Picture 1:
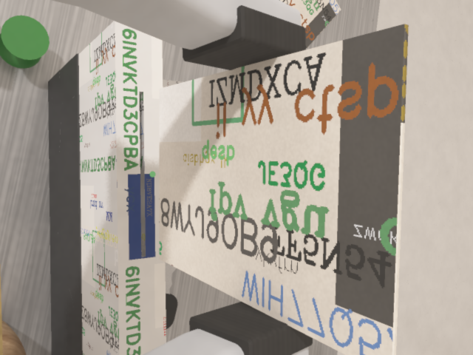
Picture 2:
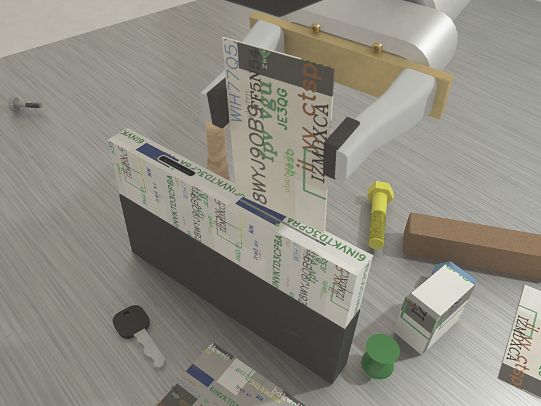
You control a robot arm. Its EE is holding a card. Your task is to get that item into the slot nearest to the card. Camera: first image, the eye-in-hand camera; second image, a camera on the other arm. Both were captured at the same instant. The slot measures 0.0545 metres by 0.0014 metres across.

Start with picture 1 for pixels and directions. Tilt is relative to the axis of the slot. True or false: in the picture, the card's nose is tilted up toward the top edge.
True

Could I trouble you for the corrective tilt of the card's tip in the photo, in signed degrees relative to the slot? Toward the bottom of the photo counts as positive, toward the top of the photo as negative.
+4°

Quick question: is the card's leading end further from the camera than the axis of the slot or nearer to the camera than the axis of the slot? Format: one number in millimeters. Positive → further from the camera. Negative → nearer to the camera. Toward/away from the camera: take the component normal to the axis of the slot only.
2.6

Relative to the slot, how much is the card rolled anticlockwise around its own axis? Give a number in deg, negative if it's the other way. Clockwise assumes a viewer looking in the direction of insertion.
1

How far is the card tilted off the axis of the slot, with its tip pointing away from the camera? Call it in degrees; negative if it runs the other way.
0

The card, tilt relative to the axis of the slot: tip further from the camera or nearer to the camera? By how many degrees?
0°
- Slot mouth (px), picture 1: x=142, y=174
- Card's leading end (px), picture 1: x=160, y=174
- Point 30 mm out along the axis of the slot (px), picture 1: x=184, y=172
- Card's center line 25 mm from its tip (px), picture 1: x=199, y=179
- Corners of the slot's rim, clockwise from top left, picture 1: x=139, y=94, x=143, y=94, x=145, y=253, x=141, y=254
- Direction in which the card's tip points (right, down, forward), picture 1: [-0.57, -0.06, 0.82]
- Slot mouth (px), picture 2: x=281, y=221
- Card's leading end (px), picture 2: x=278, y=212
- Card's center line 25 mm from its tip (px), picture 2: x=277, y=173
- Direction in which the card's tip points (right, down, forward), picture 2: [0.03, 0.76, 0.65]
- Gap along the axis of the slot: 8.4 mm
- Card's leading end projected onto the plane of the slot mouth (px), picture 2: x=277, y=224
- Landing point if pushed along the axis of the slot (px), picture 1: x=149, y=175
